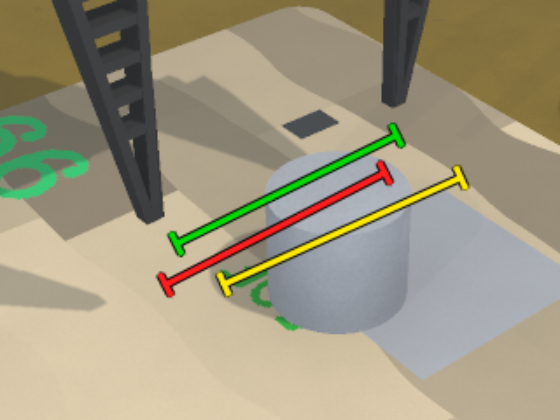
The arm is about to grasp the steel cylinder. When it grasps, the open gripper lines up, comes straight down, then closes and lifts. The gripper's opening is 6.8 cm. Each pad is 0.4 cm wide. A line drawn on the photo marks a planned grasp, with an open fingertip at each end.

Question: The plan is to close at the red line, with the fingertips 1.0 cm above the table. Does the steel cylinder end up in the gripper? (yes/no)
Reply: no
